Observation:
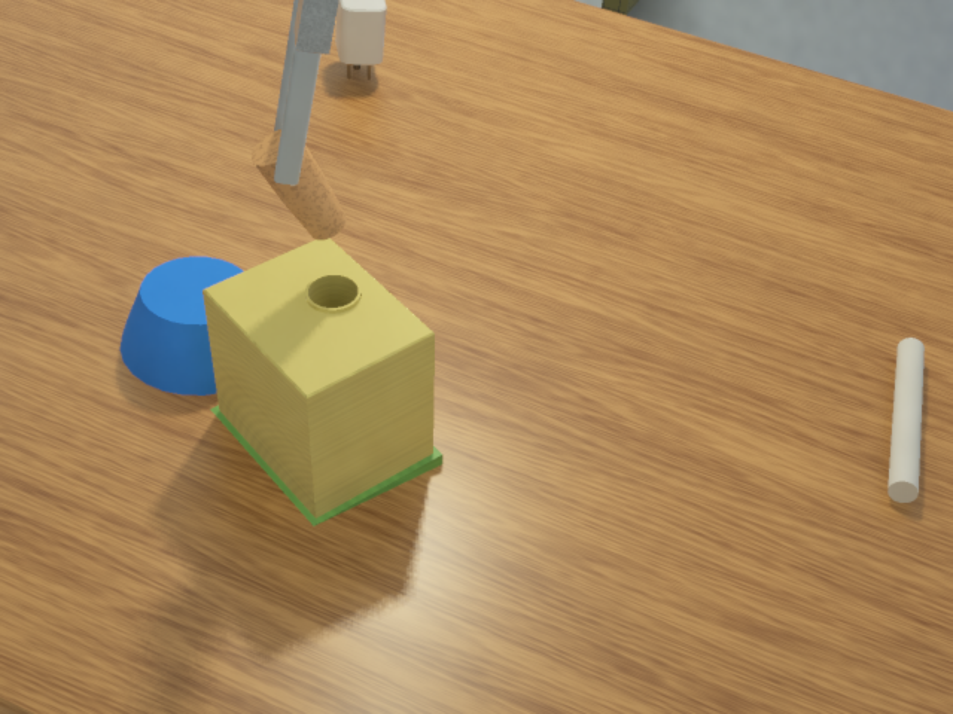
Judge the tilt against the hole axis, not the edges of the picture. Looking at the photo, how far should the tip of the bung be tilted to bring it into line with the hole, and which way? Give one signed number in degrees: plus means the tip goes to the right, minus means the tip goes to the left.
-25°

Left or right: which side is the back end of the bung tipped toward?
Left

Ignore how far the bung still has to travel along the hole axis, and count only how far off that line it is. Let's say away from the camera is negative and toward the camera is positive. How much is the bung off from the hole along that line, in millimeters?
-17.4 mm

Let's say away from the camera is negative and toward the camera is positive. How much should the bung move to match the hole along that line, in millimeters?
+17.4 mm

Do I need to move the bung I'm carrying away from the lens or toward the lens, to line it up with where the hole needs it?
I need to move it toward the lens.
